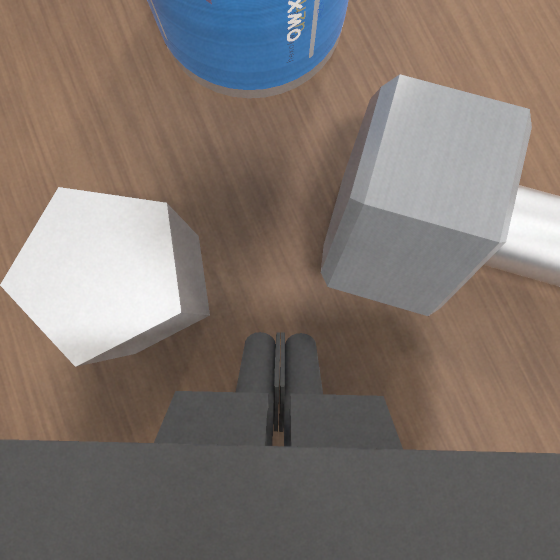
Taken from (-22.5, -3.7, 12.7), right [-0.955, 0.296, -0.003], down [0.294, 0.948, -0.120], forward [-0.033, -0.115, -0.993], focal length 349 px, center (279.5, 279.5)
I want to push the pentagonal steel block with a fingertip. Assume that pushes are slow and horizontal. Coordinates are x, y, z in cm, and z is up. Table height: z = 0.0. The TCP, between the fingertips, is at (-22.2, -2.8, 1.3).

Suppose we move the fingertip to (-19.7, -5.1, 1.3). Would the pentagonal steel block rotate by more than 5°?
No
